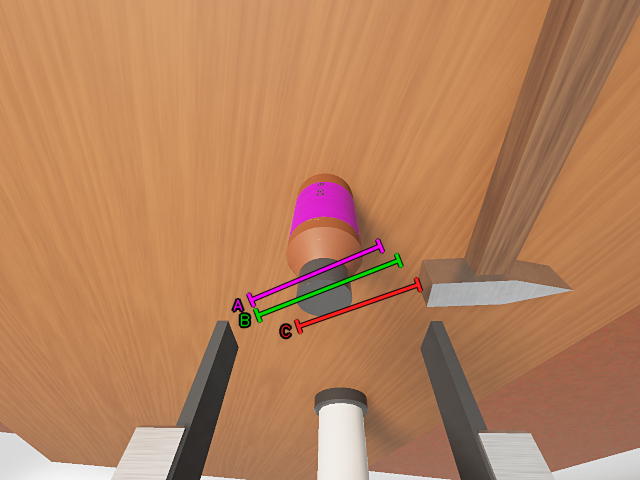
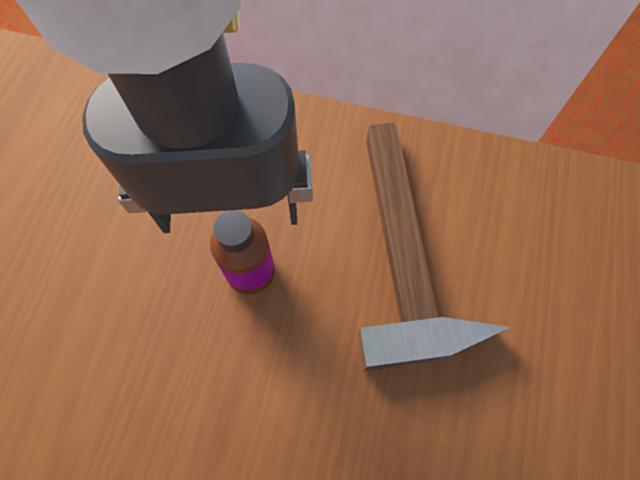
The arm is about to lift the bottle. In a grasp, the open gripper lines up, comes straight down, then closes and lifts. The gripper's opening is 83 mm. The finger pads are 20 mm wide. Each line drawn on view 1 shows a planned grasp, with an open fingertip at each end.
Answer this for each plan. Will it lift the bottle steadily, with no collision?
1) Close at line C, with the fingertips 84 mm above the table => No.
